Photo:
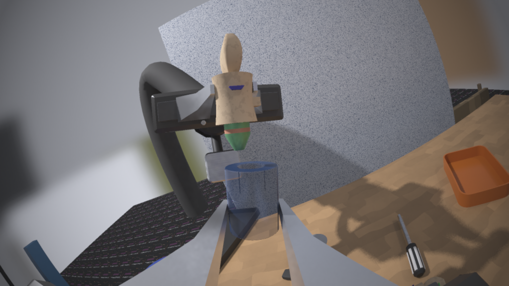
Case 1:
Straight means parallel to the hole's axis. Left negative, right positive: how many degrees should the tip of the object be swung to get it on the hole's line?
-3°
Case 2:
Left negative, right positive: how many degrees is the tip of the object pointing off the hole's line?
3°
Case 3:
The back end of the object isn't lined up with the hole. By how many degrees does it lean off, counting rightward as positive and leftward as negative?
-3°
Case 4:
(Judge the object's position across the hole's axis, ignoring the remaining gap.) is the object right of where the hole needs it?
no
